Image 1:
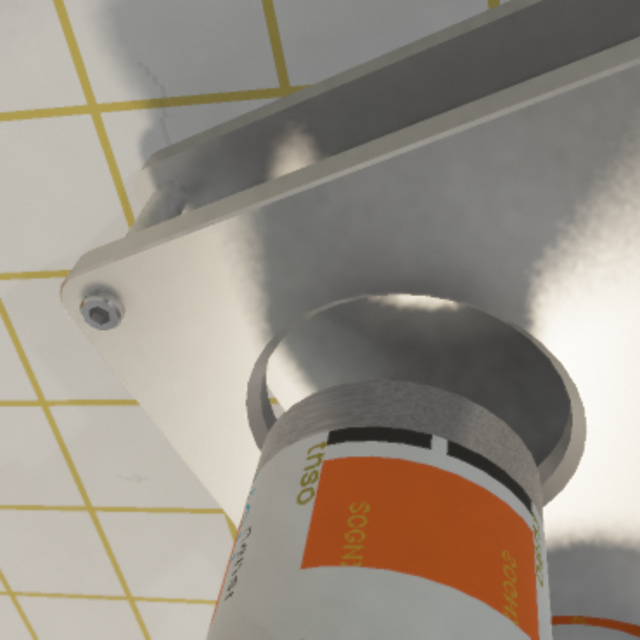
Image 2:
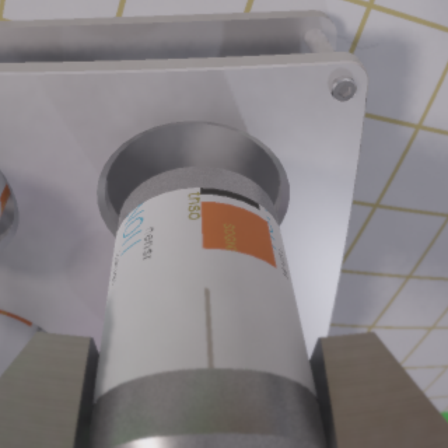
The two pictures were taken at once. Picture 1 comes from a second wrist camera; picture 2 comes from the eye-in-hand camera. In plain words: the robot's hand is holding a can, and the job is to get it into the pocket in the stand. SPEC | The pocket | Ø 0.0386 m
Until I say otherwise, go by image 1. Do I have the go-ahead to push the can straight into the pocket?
Yes. It's lined up and straight, so push it straight in.
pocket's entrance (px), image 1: (411, 427)
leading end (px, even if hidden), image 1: (399, 470)
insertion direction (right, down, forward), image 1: [0.15, -0.49, 0.86]
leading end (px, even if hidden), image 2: (198, 222)
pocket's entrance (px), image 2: (193, 202)
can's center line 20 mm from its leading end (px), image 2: (200, 296)
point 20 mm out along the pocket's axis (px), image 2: (194, 270)
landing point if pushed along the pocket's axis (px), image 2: (197, 200)
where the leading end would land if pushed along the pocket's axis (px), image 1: (404, 423)
